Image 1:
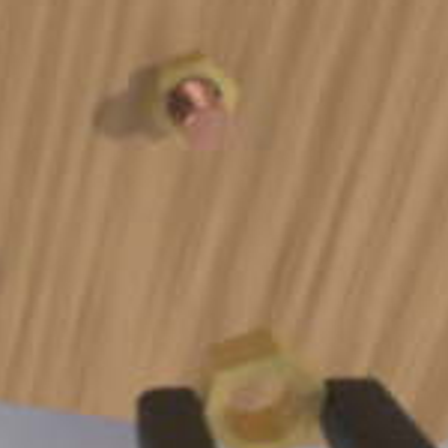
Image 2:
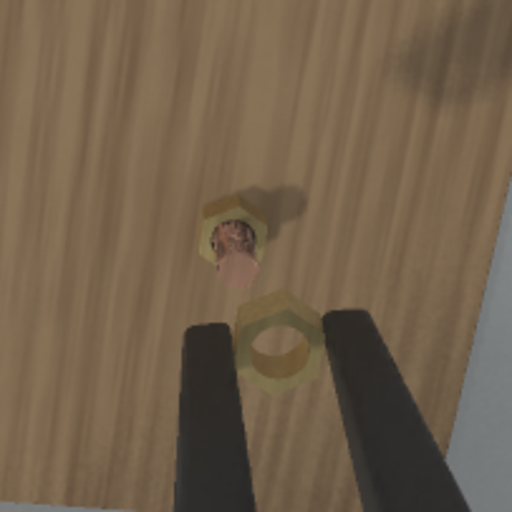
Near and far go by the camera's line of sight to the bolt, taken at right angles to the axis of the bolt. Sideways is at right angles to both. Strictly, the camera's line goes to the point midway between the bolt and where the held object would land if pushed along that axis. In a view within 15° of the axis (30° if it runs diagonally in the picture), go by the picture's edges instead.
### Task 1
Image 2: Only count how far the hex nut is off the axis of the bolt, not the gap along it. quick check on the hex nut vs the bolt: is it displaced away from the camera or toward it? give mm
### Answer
toward the camera, 10.4 mm
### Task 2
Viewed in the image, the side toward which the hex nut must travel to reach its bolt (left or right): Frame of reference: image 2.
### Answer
Left
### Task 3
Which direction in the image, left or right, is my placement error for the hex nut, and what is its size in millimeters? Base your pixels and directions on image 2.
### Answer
Right, 3.4 mm
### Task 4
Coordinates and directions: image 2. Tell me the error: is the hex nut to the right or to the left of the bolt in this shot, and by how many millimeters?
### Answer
To the right, 3.4 millimeters
